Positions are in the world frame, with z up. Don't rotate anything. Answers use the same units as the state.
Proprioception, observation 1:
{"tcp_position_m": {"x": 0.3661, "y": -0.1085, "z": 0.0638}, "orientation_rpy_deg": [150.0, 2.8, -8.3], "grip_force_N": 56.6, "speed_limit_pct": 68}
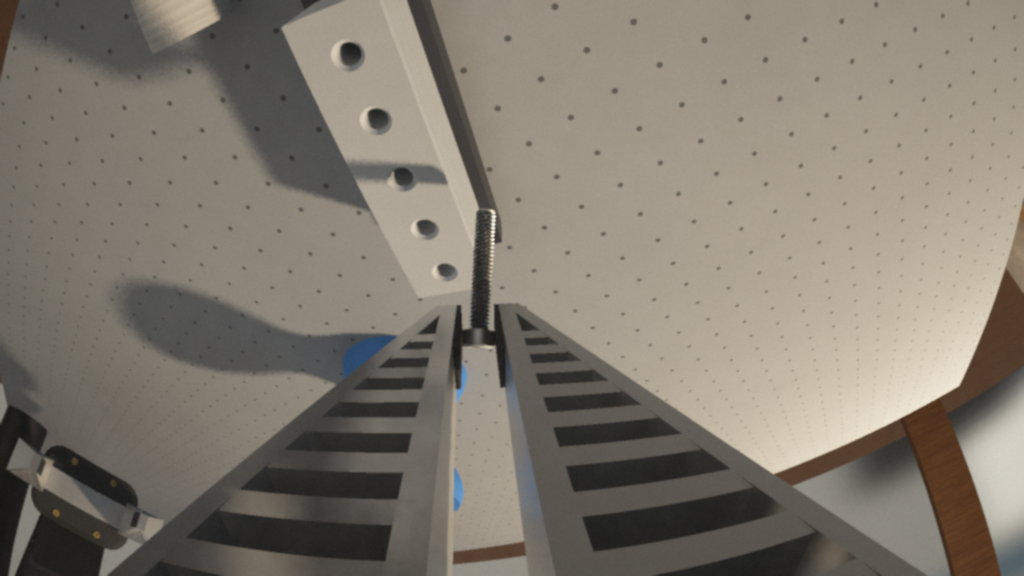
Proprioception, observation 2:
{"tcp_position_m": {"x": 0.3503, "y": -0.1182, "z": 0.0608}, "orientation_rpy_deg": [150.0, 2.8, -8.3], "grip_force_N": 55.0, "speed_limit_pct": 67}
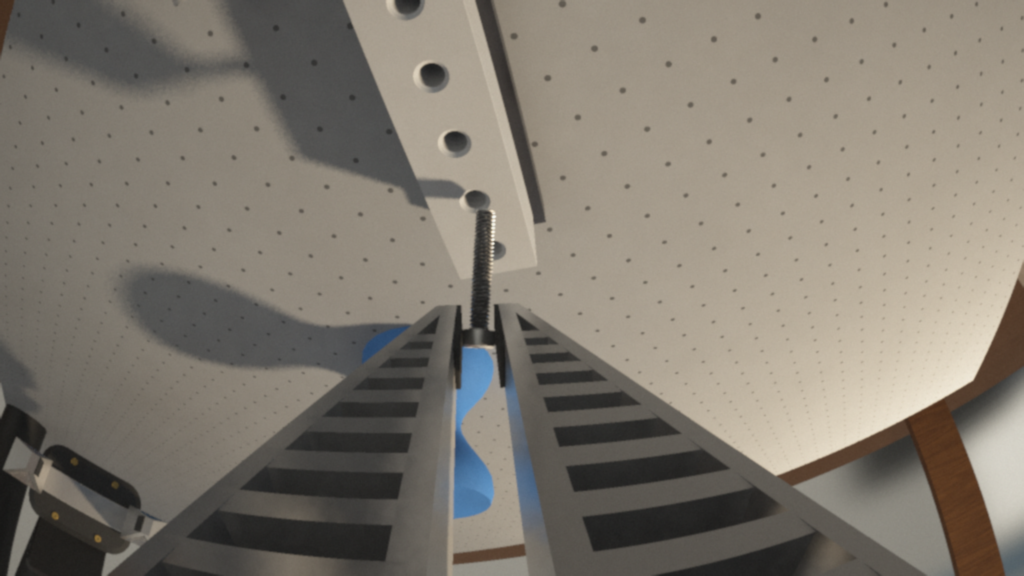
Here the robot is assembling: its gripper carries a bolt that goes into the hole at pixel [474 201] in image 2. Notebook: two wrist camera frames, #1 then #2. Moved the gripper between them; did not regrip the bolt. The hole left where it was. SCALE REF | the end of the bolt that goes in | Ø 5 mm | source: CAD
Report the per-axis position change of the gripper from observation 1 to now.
{"x": -0.0158, "y": -0.0097, "z": -0.0030}

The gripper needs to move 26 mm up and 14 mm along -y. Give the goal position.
{"x": 0.3503, "y": -0.1322, "z": 0.0868}

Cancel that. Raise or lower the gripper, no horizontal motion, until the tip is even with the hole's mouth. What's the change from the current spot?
{"x": 0.0000, "y": 0.0000, "z": -0.0045}
